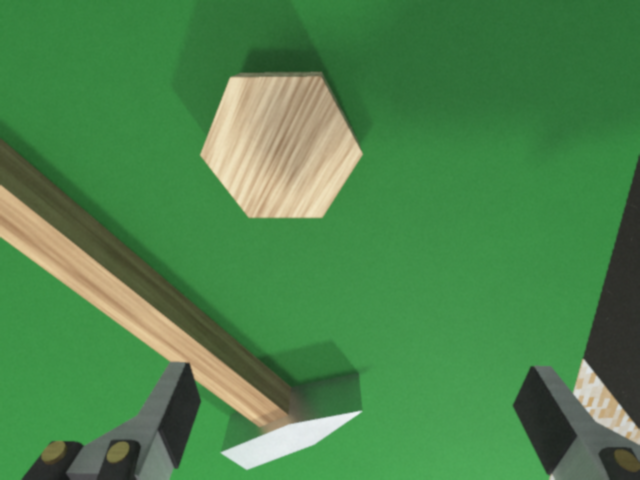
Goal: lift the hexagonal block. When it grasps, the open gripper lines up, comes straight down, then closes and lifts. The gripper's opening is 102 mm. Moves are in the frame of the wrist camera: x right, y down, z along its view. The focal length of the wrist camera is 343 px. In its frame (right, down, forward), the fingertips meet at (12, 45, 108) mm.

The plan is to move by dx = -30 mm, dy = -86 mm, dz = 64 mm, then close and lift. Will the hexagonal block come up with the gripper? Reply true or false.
true
